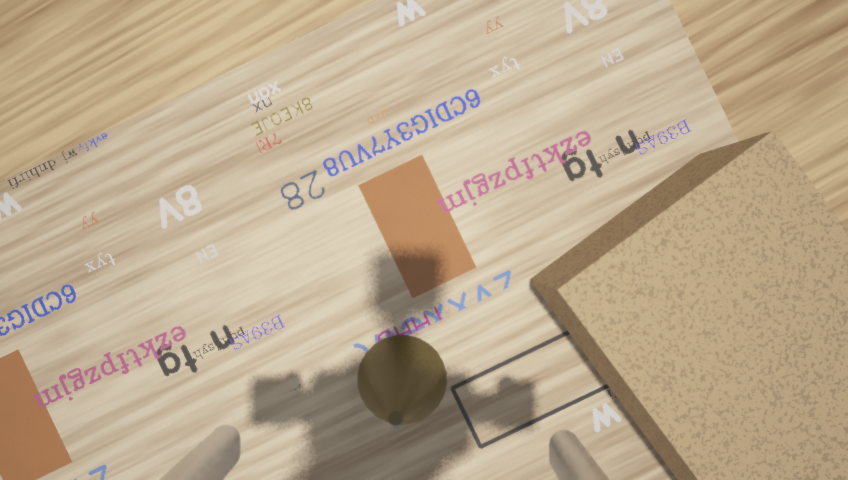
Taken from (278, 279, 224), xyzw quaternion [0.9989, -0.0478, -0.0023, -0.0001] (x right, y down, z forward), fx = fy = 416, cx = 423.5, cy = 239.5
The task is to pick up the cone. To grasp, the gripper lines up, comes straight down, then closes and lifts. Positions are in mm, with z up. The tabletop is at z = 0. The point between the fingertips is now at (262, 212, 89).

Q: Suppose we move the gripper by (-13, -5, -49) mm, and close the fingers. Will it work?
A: Yes
